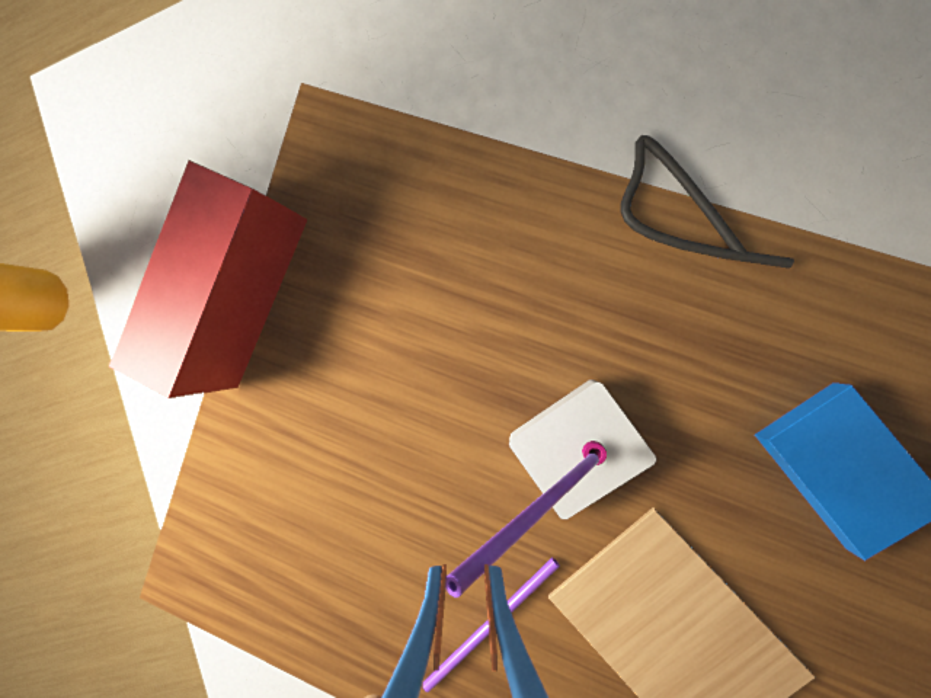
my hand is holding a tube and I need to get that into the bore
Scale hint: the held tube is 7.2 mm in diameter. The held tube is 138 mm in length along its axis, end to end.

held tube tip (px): [593, 459]
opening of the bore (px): [595, 454]
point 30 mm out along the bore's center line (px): [605, 469]
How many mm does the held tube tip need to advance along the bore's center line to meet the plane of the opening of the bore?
Hard to tell from this far: roughly 2 to 30 mm. A closer look would help.
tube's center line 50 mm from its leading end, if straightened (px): [611, 489]
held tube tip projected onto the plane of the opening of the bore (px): [590, 454]
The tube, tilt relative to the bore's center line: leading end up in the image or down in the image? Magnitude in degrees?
up, 4°
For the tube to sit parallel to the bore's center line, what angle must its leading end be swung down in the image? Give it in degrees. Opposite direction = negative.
4
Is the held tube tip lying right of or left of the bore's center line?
left
